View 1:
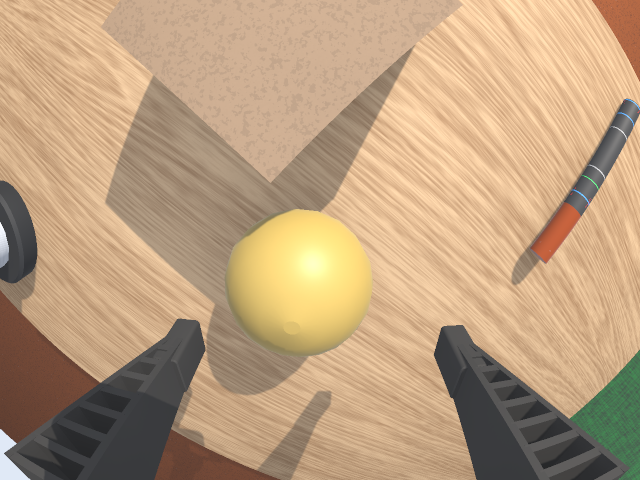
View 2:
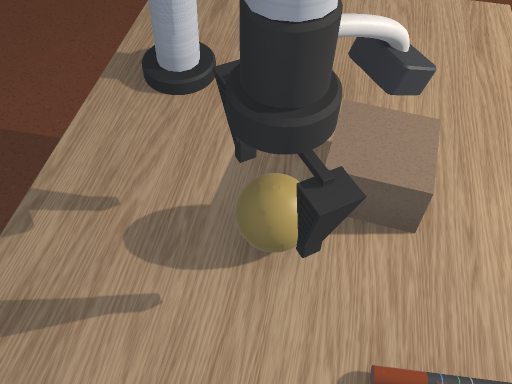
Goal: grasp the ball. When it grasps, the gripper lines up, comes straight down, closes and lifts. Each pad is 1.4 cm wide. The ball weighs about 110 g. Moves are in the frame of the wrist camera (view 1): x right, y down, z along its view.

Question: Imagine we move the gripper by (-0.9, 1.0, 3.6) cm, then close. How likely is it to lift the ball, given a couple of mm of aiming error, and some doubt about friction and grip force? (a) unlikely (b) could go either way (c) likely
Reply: a

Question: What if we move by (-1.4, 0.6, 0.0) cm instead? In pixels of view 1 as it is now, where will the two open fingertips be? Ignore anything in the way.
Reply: (174, 346) and (404, 357)

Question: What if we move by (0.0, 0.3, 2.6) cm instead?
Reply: (221, 326) and (418, 330)

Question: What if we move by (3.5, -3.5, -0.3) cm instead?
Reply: (284, 252) and (515, 255)

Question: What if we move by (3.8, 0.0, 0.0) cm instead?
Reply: (292, 340) and (510, 333)

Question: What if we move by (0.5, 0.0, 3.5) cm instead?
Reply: (235, 317) and (422, 320)

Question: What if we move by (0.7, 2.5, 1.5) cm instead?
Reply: (233, 377) and (435, 379)
